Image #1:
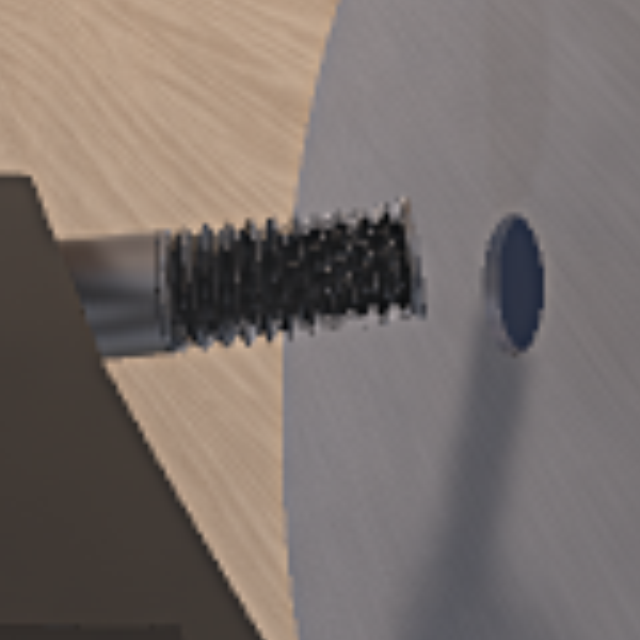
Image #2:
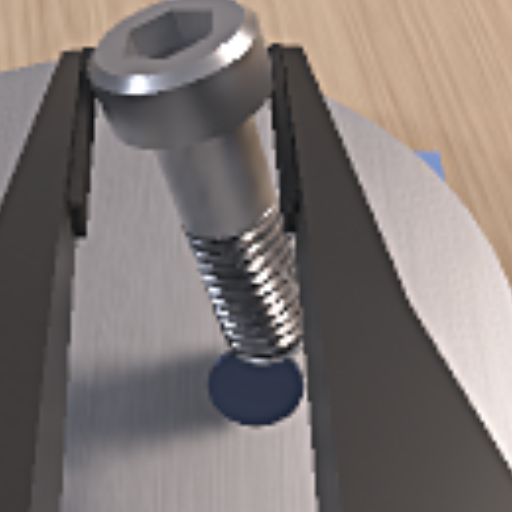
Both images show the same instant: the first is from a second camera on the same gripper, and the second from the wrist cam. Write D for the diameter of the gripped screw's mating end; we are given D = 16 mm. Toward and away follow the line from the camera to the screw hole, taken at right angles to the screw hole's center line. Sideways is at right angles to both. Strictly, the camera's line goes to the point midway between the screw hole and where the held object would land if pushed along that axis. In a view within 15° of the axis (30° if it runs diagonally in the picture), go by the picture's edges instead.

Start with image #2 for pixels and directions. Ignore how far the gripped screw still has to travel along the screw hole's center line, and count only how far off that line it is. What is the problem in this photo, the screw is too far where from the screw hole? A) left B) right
B
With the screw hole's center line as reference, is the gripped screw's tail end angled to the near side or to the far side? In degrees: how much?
11 degrees to the far side
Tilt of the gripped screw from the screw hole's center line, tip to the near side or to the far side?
Near side
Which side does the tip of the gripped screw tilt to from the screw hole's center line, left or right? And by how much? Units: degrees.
17 degrees right
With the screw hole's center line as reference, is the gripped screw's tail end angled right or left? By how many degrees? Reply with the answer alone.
17 degrees left
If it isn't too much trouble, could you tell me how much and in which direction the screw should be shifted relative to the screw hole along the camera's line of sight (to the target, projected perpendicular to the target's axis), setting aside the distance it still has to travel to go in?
4 mm toward the camera
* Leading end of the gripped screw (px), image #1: [418, 257]
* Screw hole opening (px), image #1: [512, 285]
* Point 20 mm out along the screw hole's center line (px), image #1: [347, 298]
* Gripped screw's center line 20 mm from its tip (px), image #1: [245, 283]
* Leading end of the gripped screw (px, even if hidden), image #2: [272, 331]
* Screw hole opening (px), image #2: [256, 383]
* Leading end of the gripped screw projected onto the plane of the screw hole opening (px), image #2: [269, 363]
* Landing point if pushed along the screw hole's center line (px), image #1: [504, 249]
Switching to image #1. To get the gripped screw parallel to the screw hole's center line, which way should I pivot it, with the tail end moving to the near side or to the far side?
Near side
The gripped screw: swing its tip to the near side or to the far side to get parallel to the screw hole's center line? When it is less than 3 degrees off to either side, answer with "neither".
Far side
